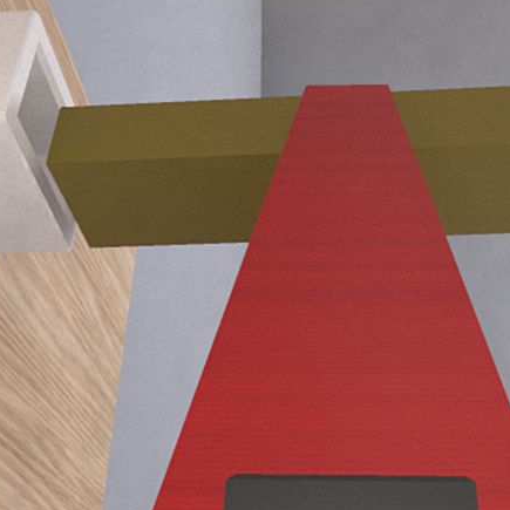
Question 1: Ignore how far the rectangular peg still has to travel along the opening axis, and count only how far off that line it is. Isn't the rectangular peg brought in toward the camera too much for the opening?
No
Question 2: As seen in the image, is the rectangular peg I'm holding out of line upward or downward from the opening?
downward
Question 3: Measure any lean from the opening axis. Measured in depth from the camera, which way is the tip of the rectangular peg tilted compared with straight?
Away from the camera
